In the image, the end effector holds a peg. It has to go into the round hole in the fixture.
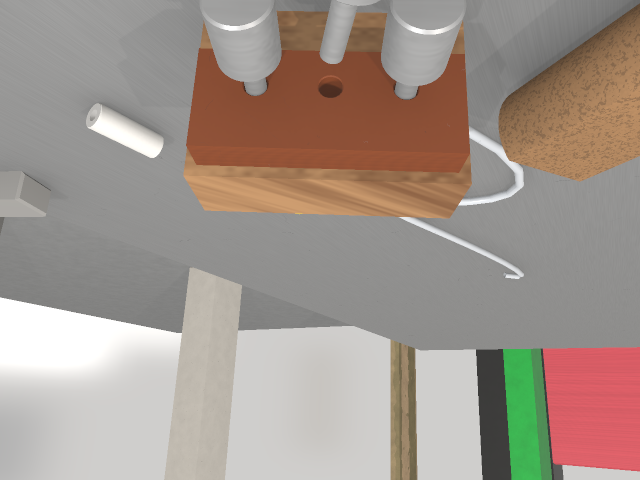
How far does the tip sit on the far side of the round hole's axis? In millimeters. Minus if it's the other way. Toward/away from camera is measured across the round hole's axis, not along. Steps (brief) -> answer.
Tip at (331, 54), round hole at (330, 86)
Gap along the axis ≈ 10.4 mm
Pushed straight in, it lands at (330, 86)
Its miss has a component of 0.1 px nearer to the camera
Scale that way ≈ 3.95 px/mm
Offset = 0.1 / 3.95 = 0.0 mm
Answer: 0.0
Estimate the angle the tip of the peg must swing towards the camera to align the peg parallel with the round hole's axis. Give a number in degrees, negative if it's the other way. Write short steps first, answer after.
Tip at (331, 54)
10 mm back along its center line: (341, 13)
If it were straight, that would be at (331, 17)
The difference has a component of 4.4 px further from the camera
At about 4.56 px/mm, that's 4.4 / 4.56 = 1.0 mm
Its back end leans asin(1.0 / 10) = 6° that way, so its tip points nearer to the camera
Answer: -6
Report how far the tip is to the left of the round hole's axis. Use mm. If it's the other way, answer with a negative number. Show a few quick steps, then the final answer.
Tip at (331, 54), round hole at (330, 86)
Gap along the axis ≈ 10.4 mm
Pushed straight in, it lands at (330, 86)
Its miss has a component of 0.3 px to the right
Scale that way ≈ 4.61 px/mm
Offset = 0.3 / 4.61 = 0.1 mm
Answer: -0.1
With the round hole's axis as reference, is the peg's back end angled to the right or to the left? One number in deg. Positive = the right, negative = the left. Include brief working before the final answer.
Tip at (331, 54)
10 mm back along its center line: (341, 13)
If it were straight, that would be at (331, 17)
The difference has a component of 10.0 px to the right
At about 5.59 px/mm, that's 10.0 / 5.59 = 1.8 mm
Its back end leans asin(1.8 / 10) = 10° that way, so its tip points to the left
Answer: 10
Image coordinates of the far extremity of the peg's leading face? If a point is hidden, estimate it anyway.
(331, 45)
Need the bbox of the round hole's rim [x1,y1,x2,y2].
[318, 76, 342, 97]
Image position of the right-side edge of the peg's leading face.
(343, 56)
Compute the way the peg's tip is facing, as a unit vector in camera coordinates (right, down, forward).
[-0.16, 0.38, 0.91]
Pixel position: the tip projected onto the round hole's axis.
(331, 54)
